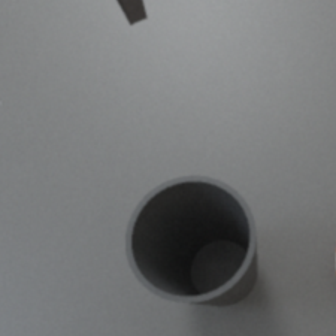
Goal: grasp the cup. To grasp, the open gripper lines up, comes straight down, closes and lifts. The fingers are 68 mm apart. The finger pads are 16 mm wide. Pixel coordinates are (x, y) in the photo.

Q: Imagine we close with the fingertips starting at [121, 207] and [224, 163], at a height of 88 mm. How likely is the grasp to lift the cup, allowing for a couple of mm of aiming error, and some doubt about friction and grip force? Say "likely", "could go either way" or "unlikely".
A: unlikely
